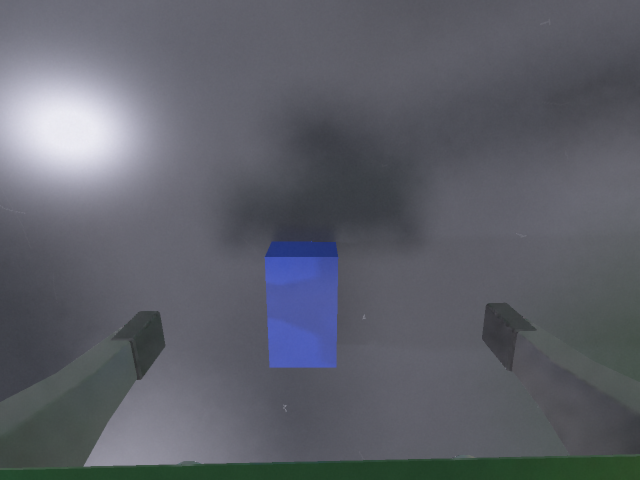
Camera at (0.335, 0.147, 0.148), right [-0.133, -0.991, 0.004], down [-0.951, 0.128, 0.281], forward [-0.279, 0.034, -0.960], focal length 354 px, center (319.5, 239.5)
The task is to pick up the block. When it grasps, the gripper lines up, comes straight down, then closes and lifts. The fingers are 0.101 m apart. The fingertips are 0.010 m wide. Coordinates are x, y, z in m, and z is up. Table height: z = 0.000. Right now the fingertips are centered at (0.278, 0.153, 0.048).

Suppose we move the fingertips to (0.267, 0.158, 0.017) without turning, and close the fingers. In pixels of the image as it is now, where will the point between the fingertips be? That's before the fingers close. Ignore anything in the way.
(313, 311)

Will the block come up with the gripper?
Yes.
